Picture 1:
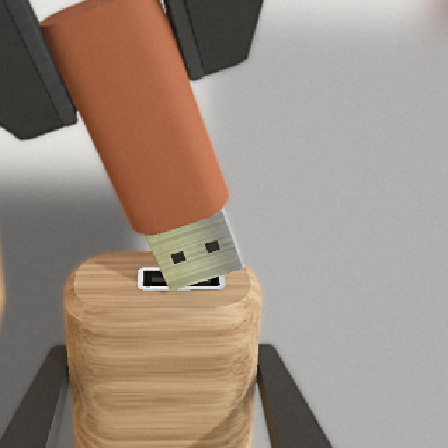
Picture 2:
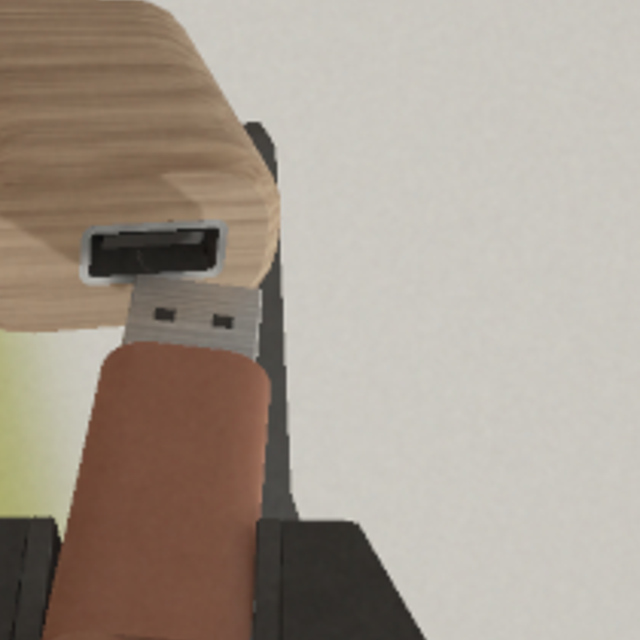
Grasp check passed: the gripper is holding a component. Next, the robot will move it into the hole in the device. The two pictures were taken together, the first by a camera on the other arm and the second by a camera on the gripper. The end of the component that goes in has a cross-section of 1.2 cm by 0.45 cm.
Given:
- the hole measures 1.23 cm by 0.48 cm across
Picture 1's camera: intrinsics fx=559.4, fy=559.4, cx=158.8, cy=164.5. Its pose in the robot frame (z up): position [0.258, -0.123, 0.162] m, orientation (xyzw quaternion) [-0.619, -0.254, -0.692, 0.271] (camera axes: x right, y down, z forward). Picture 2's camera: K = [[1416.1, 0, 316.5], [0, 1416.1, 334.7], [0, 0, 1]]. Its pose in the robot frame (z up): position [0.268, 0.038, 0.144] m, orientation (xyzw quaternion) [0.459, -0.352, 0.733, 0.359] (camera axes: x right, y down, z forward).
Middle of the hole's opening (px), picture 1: x=181, y=278
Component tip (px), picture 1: x=205, y=271
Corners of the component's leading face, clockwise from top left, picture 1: x=168, y=274, x=240, y=251, x=245, y=269, x=169, y=292
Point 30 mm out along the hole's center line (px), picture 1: x=182, y=98
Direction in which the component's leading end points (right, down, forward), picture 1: [0.34, 0.83, 0.43]
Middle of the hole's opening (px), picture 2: x=154, y=252
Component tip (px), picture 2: x=197, y=298
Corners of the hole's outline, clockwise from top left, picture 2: x=90, y=233, x=219, y=226, x=214, y=269, x=88, y=277
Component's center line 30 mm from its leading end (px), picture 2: x=162, y=535
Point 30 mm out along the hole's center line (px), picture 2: x=242, y=455
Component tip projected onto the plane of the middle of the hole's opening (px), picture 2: x=188, y=279
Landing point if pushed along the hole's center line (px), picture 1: x=205, y=290
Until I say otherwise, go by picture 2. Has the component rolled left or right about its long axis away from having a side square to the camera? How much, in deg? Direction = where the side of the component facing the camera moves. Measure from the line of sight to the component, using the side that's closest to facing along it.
Left, 2°
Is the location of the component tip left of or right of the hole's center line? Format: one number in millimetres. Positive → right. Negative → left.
+1.9
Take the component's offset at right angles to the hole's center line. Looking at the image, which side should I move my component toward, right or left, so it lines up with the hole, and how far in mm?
Left, 1.9 mm
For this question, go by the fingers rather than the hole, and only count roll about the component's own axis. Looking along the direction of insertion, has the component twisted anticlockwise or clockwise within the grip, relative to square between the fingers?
clockwise
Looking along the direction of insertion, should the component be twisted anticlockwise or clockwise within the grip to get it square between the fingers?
anticlockwise
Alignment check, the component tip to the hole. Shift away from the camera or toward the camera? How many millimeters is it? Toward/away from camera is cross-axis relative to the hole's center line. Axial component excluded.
Toward, 4.6 mm
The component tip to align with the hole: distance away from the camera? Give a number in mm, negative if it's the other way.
-4.6
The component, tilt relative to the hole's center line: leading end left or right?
Right
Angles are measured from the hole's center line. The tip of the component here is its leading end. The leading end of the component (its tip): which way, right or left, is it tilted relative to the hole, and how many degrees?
Right, 20°
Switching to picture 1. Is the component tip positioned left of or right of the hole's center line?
Right
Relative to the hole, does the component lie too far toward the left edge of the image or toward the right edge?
It lies too far toward the right edge.
